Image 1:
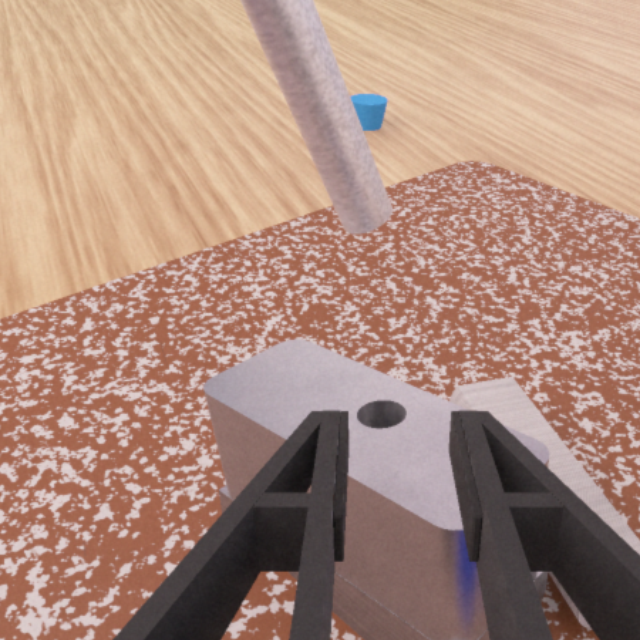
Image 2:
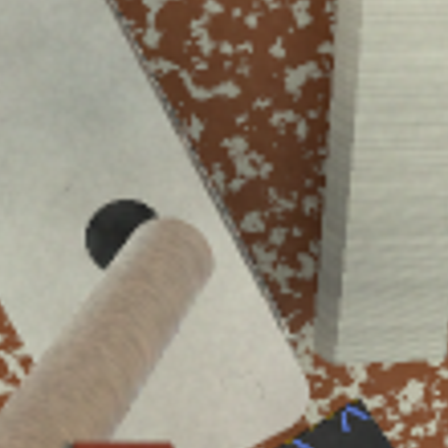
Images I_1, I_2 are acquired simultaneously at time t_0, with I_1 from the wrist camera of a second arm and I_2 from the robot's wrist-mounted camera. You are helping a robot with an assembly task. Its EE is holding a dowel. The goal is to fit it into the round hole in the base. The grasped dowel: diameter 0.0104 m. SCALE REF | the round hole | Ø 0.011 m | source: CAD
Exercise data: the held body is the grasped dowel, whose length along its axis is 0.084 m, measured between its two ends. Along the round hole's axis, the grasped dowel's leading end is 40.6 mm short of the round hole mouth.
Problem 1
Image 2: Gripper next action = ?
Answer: Tilt the dowel's back end 21.1° to the right and 2.5° toward the viewer, pivoting on its tip. Move the dowel 4.8 mm to the left and 8.2 mm away from the viewer. Then slide it straight in.
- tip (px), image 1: (367, 217)
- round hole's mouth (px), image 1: (381, 413)
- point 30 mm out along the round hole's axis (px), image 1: (373, 286)
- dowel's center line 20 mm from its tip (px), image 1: (328, 123)
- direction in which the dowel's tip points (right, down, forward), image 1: [0.34, 0.62, 0.70]
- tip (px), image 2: (169, 258)
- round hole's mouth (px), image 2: (125, 237)
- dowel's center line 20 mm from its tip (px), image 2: (120, 332)
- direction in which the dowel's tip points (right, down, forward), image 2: [0.33, -0.20, 0.92]
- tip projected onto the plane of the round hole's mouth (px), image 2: (145, 173)
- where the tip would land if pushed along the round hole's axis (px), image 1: (379, 390)
